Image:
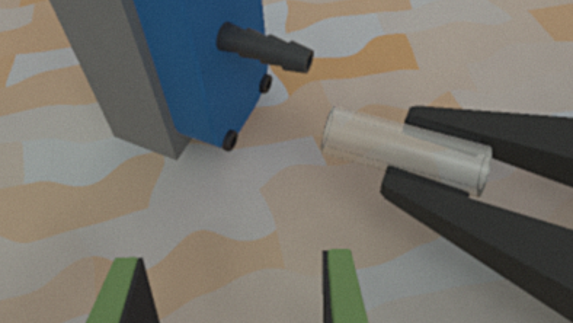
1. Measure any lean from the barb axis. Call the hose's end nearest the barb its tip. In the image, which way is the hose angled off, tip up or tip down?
Tip down
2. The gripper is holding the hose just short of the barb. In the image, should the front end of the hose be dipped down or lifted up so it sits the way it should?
up
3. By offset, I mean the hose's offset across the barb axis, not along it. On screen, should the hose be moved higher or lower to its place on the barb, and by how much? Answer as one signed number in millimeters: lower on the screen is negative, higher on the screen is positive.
+14.5 mm
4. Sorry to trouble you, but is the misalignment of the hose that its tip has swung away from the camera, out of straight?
No
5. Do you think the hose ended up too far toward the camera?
No
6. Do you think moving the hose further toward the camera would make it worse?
No
